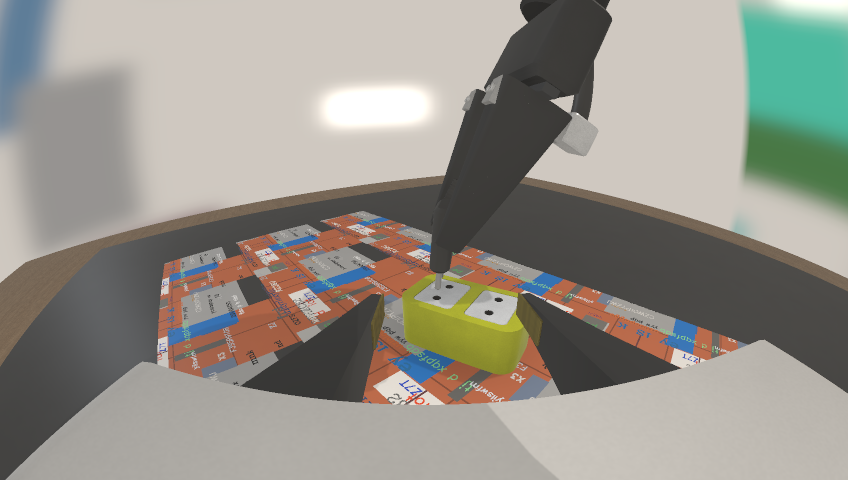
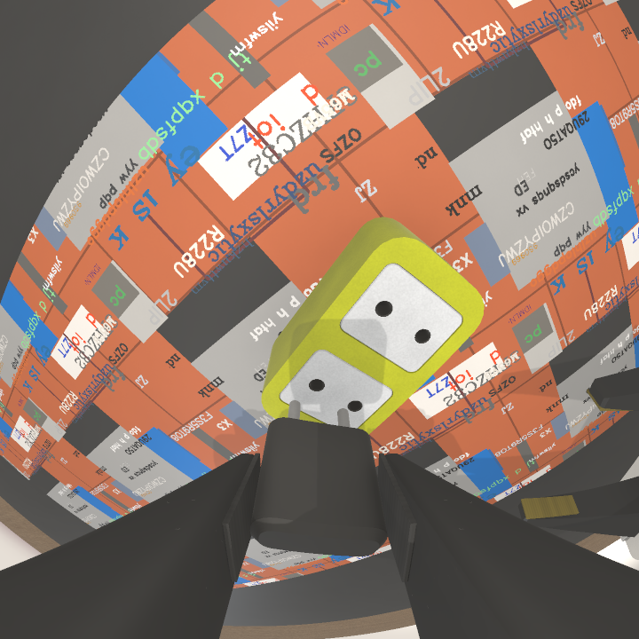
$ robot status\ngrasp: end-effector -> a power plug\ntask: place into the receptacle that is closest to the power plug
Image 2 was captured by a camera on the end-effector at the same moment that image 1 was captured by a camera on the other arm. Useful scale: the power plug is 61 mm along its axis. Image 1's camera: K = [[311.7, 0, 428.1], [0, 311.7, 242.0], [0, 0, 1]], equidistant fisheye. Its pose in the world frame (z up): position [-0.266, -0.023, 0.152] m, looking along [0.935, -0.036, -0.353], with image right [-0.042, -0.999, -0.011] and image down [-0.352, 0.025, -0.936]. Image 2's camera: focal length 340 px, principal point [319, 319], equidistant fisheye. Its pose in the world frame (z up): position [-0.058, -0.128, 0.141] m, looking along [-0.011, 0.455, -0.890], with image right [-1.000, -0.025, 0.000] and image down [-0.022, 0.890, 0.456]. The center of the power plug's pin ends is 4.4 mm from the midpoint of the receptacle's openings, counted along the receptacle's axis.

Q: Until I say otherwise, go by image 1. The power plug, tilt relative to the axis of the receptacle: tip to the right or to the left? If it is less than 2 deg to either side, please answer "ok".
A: left
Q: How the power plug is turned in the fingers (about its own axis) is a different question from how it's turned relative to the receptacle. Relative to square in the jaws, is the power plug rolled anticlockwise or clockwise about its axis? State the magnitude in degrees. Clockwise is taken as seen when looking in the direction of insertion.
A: clockwise, 12 deg
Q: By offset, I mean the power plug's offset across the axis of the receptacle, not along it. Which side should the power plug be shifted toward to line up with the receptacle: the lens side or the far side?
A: the lens side
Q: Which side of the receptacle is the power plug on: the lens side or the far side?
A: the far side
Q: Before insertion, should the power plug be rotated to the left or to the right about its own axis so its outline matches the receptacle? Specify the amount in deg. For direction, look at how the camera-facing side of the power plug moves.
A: left, 23 deg
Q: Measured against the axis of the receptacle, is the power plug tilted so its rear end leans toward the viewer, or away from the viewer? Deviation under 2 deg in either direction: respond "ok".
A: ok
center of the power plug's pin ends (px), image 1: [439, 282]
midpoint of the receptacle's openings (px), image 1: [443, 292]
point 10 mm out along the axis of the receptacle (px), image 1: [443, 280]
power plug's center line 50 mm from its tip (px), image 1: [445, 218]
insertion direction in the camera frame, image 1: [0.01, 0.94, 0.35]
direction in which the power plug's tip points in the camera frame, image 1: [-0.07, 0.93, 0.35]
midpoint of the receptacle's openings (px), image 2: [336, 396]
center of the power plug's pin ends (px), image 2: [319, 408]
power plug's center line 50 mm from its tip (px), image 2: [319, 513]
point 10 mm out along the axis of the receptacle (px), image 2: [337, 413]
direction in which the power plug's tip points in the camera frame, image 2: [0.00, -0.38, 0.93]
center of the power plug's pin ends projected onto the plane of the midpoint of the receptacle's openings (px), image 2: [319, 400]
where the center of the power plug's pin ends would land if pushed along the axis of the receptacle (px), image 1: [439, 287]
